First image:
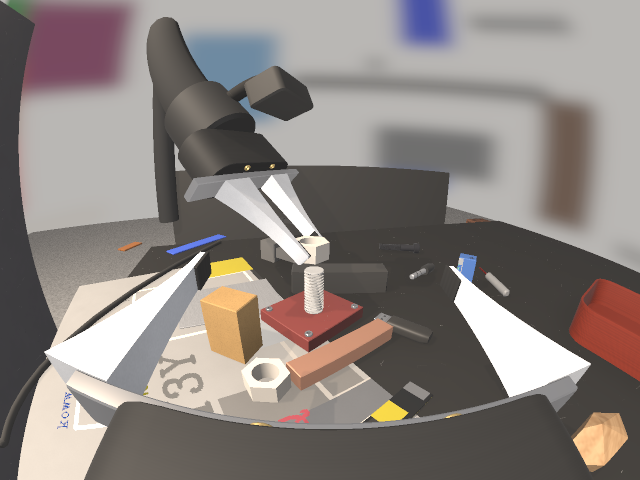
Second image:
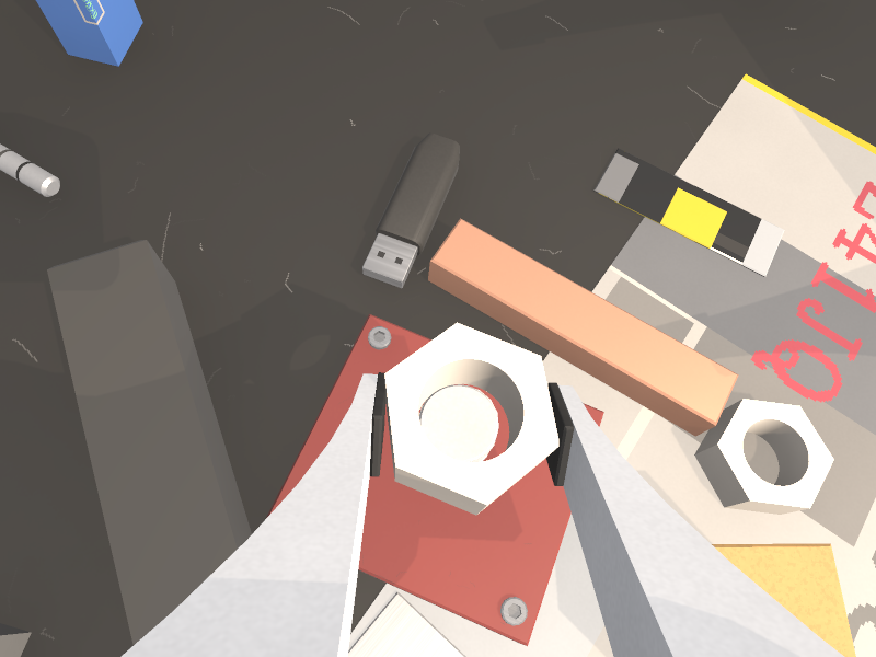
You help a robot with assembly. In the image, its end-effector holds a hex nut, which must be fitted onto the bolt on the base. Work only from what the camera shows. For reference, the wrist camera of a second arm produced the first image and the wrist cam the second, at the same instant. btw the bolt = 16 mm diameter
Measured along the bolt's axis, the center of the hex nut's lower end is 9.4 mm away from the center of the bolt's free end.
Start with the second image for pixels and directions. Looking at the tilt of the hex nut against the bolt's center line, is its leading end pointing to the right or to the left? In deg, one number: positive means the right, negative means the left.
0

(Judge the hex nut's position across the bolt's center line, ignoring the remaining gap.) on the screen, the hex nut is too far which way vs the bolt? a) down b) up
a
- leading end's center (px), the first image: (310, 257)
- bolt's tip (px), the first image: (314, 269)
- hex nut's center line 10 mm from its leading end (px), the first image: (310, 245)
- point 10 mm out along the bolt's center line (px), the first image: (314, 257)
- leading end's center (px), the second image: (462, 429)
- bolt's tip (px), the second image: (459, 422)
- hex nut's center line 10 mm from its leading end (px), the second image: (468, 415)
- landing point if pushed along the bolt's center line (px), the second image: (457, 440)
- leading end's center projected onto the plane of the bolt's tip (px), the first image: (310, 268)
